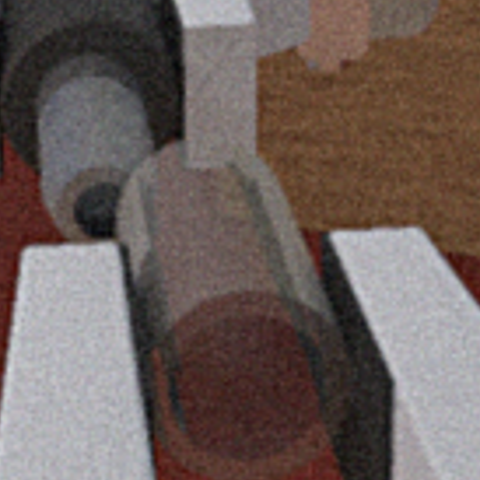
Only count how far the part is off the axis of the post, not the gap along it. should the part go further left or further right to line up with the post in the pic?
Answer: further left
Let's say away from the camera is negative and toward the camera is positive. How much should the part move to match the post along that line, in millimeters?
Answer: +2 mm
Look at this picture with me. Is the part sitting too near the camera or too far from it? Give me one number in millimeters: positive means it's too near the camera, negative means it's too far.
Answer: -2 mm
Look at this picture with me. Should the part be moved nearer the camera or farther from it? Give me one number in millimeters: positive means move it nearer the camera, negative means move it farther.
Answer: +2 mm
